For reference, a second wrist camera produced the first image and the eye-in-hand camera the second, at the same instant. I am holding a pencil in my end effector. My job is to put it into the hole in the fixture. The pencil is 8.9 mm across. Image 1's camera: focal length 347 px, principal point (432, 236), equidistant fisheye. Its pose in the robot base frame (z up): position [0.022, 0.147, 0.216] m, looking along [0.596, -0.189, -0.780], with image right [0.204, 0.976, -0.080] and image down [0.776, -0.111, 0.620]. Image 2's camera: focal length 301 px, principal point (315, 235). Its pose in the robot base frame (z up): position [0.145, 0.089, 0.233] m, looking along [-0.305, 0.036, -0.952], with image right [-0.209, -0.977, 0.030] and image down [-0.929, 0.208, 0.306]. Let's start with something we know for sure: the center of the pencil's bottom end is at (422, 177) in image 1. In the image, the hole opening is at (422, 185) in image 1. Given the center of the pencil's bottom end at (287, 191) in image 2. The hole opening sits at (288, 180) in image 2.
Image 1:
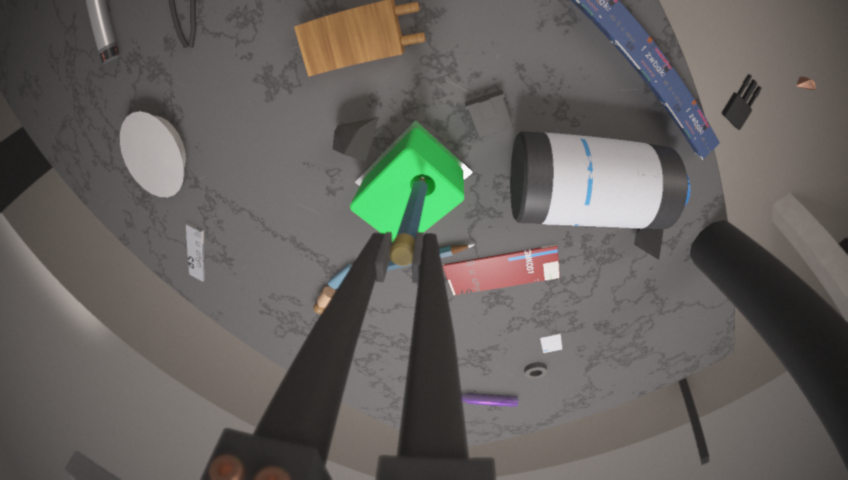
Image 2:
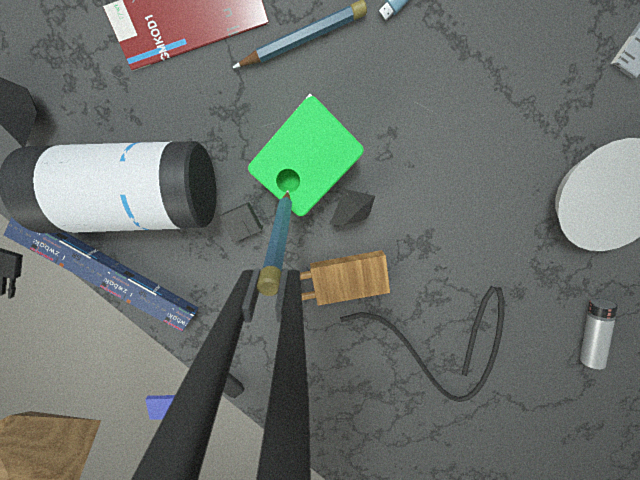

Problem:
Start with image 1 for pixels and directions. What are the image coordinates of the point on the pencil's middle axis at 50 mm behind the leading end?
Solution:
(414, 207)
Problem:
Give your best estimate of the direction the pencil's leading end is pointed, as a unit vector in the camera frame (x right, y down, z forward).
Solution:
[0.05, -0.43, 0.90]
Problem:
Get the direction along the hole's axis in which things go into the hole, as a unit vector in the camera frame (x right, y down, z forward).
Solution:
[0.08, -0.62, 0.78]
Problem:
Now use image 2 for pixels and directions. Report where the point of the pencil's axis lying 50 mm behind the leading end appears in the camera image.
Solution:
(280, 228)
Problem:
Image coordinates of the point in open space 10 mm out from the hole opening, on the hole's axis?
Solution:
(287, 182)
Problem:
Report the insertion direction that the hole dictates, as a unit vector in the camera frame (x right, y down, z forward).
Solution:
[-0.03, -0.31, 0.95]
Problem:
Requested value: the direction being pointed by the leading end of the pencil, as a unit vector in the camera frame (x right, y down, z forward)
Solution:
[0.00, -0.51, 0.86]
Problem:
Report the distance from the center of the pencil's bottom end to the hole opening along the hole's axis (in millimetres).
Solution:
2.0 mm
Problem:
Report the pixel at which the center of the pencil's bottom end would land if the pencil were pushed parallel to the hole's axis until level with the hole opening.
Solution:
(288, 190)
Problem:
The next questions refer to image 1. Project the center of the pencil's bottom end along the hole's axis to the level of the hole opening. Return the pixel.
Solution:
(422, 176)
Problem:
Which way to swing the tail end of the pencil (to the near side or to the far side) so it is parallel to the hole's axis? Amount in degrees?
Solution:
Far side, 13.0°
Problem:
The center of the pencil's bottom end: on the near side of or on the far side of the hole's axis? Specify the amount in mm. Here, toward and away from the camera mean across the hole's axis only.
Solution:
Near side, 6.4 mm
